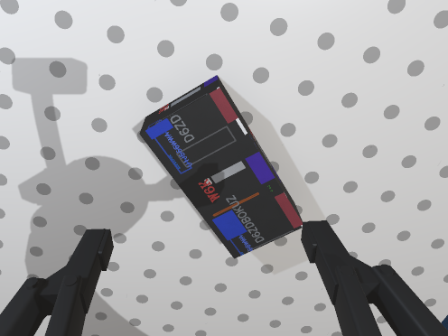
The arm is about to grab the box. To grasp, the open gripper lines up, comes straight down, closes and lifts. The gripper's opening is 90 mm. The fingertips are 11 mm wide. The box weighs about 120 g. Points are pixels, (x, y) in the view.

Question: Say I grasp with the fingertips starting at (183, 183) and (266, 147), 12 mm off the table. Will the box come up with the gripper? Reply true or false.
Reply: true
